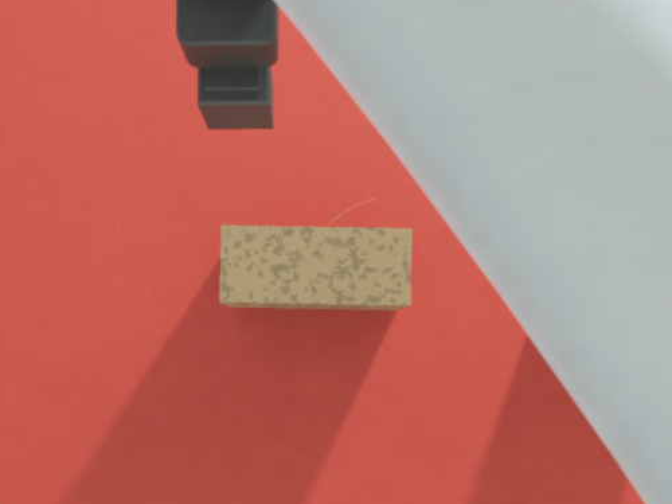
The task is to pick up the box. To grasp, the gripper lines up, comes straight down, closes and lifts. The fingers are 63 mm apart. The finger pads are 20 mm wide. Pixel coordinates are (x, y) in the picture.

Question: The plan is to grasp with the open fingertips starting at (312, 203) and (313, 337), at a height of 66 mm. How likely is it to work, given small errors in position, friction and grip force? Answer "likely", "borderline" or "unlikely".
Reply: likely
